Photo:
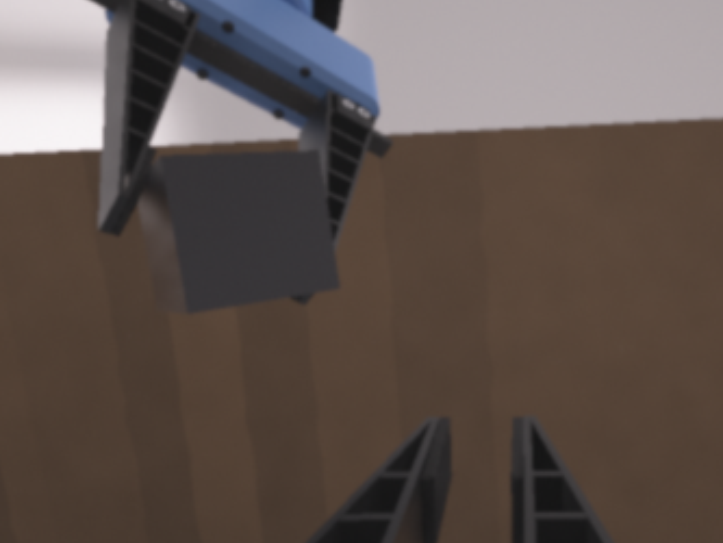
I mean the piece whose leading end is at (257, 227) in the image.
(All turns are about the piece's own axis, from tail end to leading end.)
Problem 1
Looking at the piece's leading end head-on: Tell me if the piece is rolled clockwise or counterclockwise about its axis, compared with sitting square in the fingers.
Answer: counterclockwise

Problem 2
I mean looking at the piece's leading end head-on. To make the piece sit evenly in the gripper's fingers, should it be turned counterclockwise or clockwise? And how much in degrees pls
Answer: clockwise, 30 degrees

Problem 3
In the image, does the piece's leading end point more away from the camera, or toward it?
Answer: toward

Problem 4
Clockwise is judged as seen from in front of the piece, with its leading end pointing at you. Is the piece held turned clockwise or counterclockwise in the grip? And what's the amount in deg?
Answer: counterclockwise, 30 degrees
